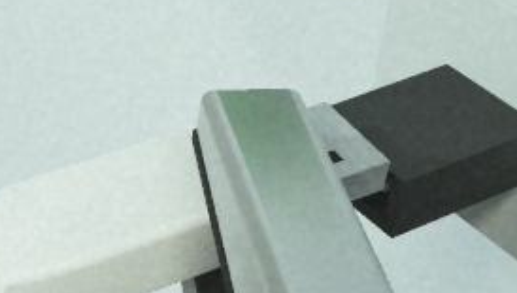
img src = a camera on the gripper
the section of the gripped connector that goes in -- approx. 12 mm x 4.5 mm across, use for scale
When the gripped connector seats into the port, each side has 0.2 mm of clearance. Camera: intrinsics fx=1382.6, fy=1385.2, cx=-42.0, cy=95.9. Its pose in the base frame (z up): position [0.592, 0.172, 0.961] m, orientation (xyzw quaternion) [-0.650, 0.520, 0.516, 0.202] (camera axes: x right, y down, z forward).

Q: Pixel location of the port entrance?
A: (351, 173)

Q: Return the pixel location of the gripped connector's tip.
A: (354, 144)

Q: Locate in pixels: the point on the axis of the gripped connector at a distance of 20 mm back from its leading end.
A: (210, 193)

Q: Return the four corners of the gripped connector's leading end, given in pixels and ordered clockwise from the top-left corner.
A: (326, 100), (392, 161), (384, 190), (319, 129)

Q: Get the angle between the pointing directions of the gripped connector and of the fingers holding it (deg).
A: 65.2

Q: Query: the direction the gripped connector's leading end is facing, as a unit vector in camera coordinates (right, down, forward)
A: [0.90, -0.26, 0.34]

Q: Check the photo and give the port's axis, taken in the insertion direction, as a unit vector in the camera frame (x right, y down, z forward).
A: [0.88, -0.27, 0.39]

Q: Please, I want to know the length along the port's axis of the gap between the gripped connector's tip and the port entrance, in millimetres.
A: 2.3

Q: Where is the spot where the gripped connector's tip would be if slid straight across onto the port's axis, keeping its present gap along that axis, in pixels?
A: (336, 179)

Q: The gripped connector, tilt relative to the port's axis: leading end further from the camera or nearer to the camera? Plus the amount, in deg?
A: 2.4 degrees nearer

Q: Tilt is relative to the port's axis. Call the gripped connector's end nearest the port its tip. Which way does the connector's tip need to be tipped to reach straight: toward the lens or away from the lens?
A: Away from the lens, by 2.4°.

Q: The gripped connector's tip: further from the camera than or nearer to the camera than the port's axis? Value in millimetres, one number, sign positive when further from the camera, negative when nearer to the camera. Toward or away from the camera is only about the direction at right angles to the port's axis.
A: -5.9

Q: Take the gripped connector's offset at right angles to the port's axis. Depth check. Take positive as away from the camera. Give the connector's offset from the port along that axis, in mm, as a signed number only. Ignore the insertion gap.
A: -5.9

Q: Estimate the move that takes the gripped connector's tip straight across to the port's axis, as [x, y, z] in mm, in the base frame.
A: [-6.1, 2.7, 0.0]

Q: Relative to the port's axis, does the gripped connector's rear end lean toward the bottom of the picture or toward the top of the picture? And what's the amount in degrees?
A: 1.4 degrees up

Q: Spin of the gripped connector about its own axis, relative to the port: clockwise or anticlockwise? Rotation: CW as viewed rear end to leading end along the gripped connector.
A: Clockwise

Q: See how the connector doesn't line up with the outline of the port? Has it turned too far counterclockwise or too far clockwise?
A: clockwise

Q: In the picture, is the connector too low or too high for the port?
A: It's too high in the picture.

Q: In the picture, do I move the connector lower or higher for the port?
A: Move it lower in the picture.

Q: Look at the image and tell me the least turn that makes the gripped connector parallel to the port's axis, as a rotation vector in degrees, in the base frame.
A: [3, 0, 0]
